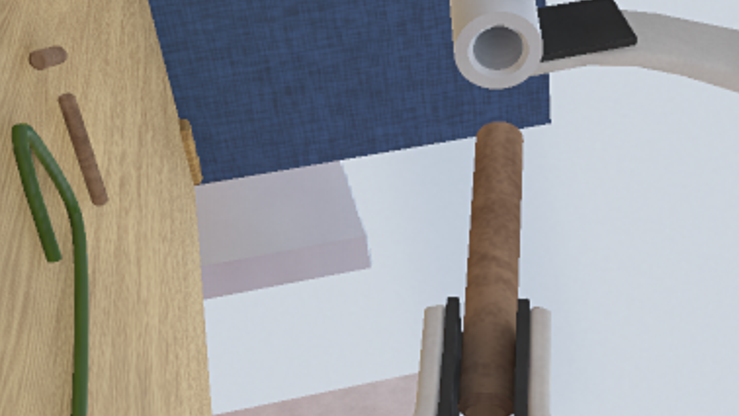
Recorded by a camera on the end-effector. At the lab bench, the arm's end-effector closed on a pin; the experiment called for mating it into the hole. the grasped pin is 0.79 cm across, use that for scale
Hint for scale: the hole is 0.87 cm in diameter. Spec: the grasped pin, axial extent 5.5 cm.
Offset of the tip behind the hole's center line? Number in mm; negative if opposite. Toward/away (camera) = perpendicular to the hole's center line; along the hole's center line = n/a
4.6

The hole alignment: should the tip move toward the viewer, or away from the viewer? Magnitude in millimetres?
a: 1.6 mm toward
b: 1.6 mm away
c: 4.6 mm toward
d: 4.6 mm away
c

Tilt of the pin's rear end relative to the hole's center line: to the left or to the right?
Left

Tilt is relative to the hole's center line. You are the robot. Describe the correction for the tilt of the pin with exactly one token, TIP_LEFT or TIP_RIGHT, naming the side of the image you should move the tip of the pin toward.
TIP_LEFT

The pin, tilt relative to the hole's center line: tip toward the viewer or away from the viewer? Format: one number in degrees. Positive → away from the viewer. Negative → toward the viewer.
-5

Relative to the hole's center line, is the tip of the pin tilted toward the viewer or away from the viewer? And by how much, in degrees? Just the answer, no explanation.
5° toward

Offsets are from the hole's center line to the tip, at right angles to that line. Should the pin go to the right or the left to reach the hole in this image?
The right

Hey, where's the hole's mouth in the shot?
[498, 51]

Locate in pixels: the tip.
[499, 134]

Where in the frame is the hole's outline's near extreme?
[495, 29]

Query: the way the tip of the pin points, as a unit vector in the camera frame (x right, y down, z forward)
[0.04, -0.84, 0.54]

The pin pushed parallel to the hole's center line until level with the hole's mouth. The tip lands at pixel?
[492, 75]

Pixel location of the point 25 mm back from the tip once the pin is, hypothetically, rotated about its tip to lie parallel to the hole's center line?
[512, 239]

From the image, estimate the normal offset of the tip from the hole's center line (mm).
4.8
